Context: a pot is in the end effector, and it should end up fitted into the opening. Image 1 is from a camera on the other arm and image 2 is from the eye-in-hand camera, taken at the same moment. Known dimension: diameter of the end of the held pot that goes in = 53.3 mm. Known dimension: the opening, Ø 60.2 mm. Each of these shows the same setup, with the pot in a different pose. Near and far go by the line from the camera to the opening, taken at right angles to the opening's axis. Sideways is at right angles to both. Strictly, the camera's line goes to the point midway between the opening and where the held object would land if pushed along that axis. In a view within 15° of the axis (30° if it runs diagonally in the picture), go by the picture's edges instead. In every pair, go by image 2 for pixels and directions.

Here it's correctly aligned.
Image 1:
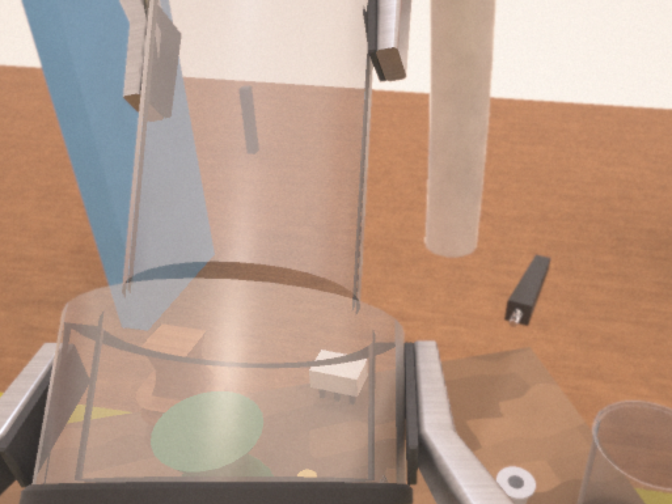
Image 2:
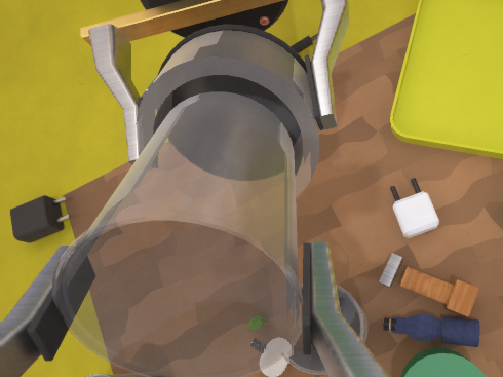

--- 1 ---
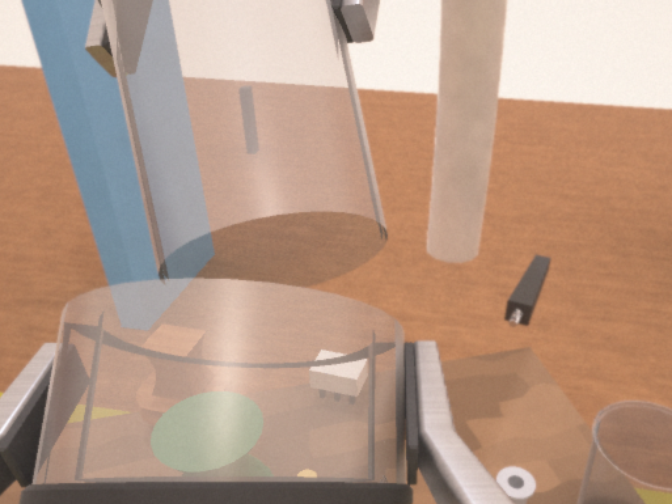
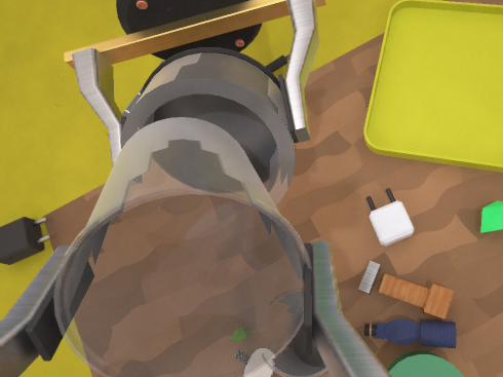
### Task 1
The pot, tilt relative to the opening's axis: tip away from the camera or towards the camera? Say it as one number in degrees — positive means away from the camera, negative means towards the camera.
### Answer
12
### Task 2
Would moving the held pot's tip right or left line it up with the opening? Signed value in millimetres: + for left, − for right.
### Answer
-7
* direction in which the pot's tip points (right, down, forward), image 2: [-0.29, -0.44, 0.85]

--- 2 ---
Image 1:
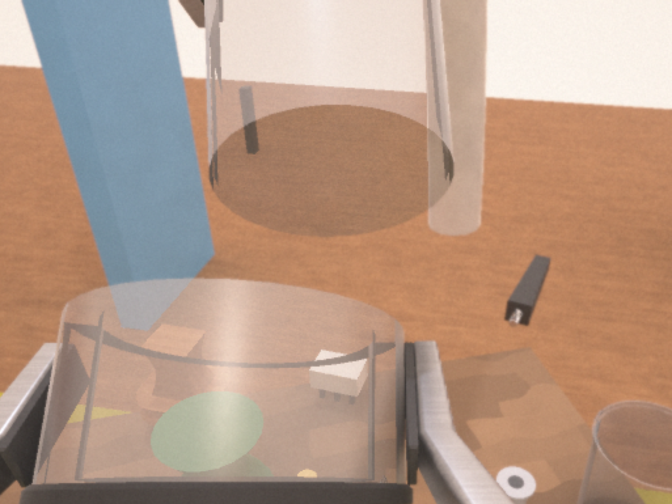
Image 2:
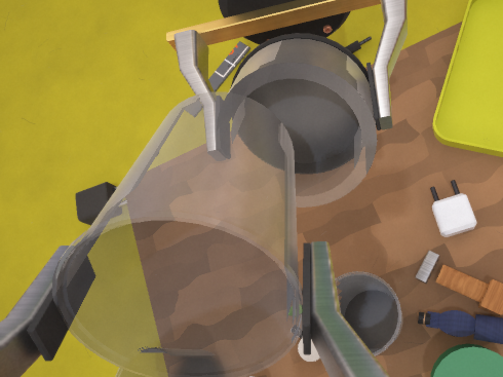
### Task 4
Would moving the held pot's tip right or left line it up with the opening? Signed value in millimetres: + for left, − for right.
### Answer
-26
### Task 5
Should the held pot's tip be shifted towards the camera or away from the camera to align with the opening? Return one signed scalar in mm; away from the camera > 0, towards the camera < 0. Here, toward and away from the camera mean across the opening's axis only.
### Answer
1
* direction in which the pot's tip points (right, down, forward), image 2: [-0.04, -0.61, 0.79]

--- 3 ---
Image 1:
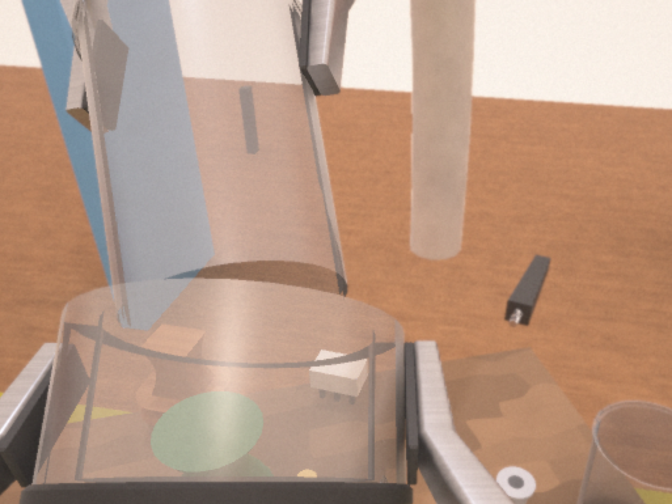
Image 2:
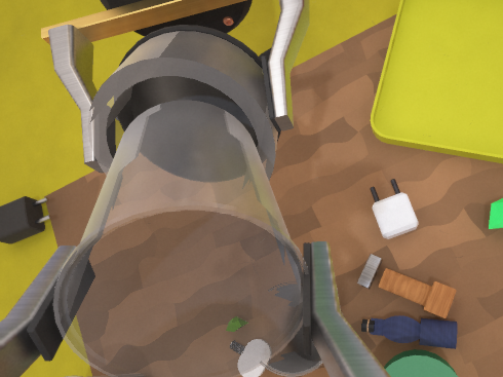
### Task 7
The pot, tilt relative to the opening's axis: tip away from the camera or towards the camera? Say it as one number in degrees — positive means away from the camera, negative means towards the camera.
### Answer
8
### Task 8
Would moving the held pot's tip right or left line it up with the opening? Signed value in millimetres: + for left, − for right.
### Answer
5
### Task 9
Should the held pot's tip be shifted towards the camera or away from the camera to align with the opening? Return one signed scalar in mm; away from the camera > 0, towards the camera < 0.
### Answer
-1
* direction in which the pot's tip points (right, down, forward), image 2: [-0.24, -0.55, 0.80]

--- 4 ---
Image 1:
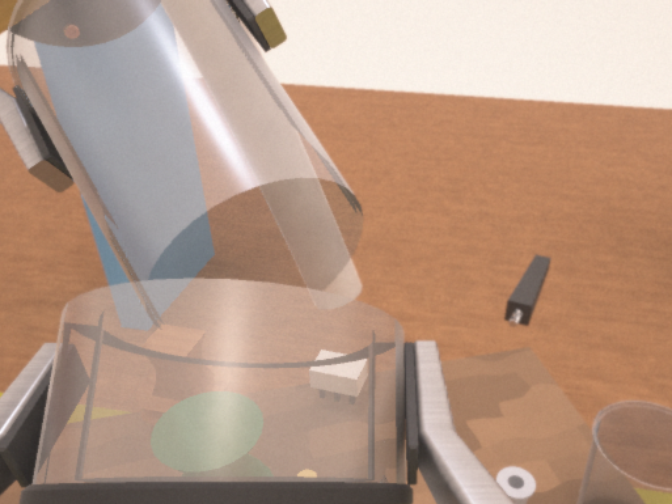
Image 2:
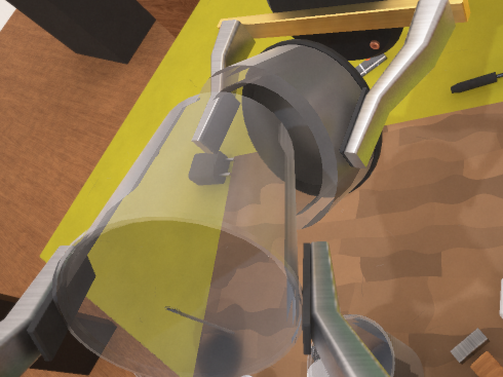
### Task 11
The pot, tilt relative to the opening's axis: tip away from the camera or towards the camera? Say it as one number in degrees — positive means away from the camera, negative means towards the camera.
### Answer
26
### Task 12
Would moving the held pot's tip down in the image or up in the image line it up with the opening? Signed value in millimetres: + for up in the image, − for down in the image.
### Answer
-7
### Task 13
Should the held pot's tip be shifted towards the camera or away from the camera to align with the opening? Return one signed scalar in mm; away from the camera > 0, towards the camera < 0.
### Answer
-2
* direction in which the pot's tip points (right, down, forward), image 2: [-0.04, -0.61, 0.79]
